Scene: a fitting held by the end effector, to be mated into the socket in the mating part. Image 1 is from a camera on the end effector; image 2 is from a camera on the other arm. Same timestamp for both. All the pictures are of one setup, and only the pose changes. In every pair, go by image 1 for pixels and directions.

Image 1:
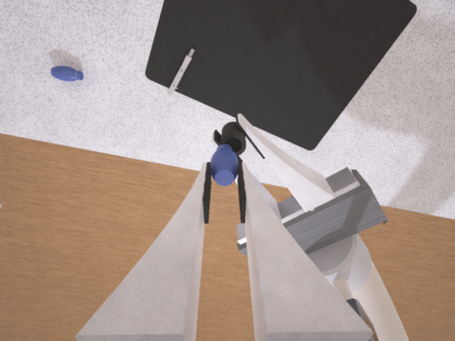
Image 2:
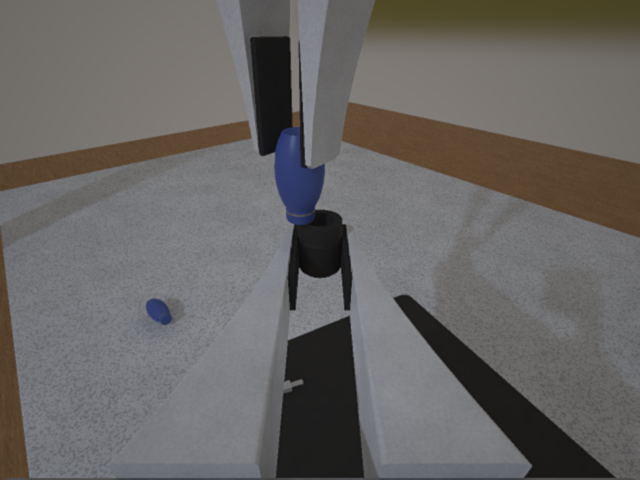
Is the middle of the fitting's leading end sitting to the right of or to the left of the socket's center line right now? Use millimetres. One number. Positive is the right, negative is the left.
-6.7
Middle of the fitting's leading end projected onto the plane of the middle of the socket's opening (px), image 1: [224, 150]
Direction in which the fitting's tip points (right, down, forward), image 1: [-0.01, -0.54, 0.84]

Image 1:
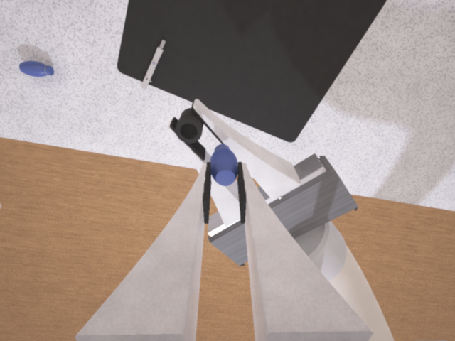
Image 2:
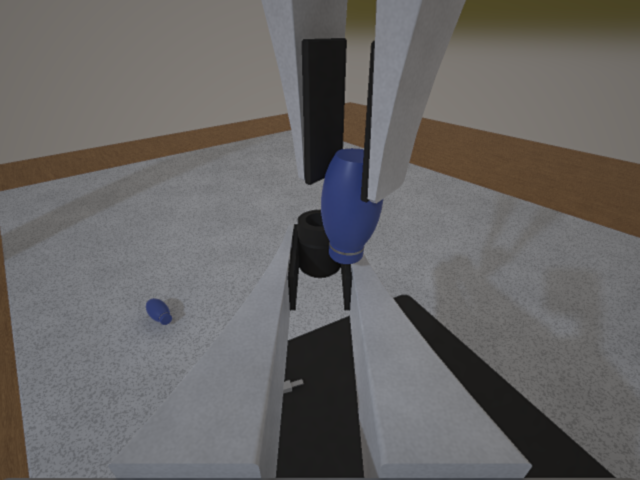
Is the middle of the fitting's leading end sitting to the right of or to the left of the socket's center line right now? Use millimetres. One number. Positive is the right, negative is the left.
25.2
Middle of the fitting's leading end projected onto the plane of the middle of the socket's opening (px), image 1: [222, 150]
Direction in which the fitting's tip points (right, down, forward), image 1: [-0.07, -0.54, 0.84]
